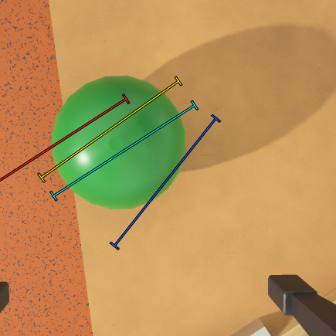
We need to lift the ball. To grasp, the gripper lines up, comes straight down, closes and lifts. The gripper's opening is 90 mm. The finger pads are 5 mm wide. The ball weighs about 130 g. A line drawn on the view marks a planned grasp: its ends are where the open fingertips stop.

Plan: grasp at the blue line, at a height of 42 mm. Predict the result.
A finger catches its edge, and pushes it aside.
